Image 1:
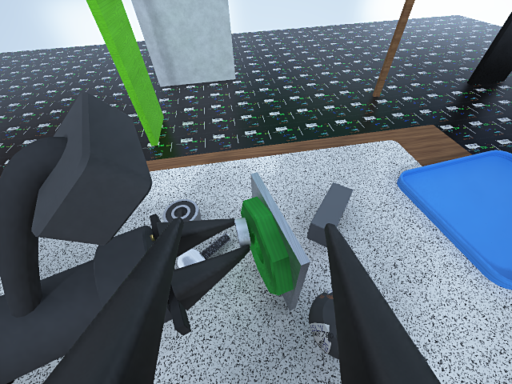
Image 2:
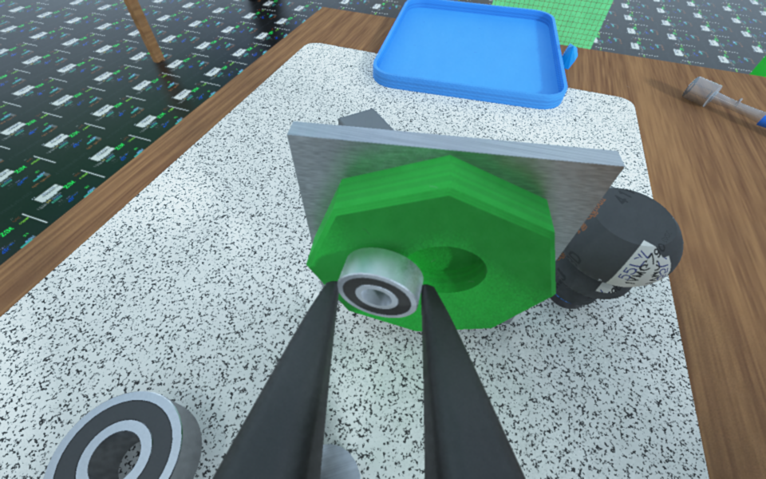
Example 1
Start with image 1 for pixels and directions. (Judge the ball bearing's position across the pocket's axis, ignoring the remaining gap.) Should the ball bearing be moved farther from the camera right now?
No
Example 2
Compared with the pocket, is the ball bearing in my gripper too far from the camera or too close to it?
It's too far from the camera.
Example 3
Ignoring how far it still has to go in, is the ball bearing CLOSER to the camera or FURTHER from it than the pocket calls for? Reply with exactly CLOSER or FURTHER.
FURTHER
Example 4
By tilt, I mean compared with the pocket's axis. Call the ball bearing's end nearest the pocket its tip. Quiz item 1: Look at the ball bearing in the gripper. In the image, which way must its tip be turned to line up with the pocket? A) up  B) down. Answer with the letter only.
A
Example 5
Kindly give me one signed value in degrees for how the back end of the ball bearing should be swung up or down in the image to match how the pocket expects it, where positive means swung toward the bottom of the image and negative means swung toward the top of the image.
+6.3°
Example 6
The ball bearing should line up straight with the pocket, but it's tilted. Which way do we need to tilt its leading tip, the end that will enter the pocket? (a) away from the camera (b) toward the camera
a
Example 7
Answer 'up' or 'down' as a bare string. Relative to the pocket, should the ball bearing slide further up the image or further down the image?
down
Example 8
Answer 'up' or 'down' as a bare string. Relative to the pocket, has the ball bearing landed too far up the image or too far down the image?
up
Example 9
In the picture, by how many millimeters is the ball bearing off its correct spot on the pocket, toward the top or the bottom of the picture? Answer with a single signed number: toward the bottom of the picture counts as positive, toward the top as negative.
-15 mm
